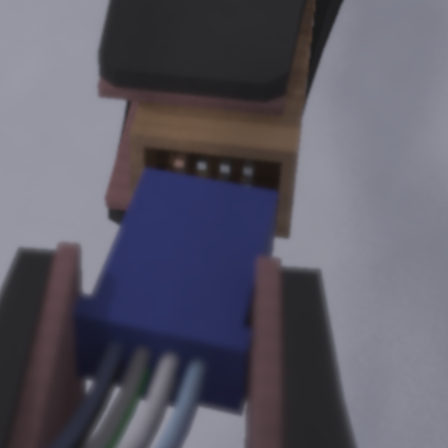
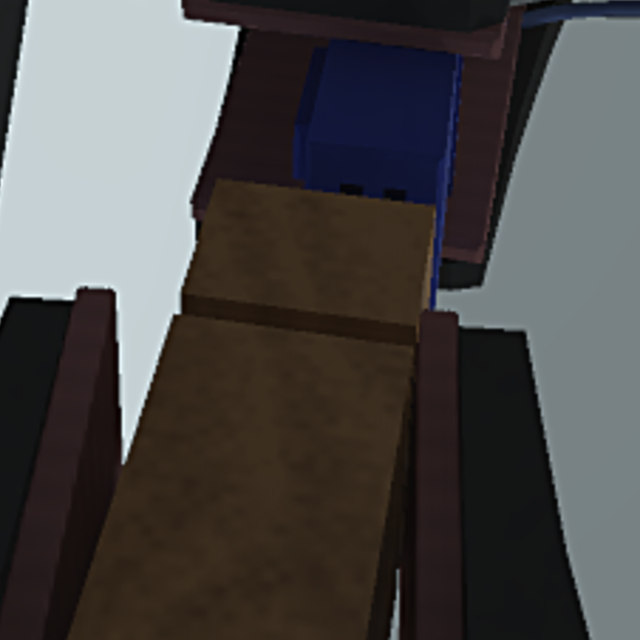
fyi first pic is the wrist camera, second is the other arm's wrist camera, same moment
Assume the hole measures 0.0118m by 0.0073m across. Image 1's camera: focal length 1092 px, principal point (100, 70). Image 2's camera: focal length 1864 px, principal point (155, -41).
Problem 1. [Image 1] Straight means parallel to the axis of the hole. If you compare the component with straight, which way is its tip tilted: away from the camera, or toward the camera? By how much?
Toward the camera, 3 degrees

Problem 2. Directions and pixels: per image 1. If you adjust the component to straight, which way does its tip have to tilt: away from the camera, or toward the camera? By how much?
Away from the camera, 3 degrees

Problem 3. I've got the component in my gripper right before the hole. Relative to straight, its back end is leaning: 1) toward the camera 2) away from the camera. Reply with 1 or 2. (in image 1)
2

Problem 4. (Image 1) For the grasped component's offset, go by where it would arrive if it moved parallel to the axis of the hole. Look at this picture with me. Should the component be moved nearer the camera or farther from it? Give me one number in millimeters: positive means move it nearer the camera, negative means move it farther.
-2 mm

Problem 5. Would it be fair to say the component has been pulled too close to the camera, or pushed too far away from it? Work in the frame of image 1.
pulled

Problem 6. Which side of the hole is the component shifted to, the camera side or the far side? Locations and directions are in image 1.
The camera side, 2 mm.

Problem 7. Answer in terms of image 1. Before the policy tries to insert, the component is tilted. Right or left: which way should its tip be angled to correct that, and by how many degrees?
Left, 5 degrees
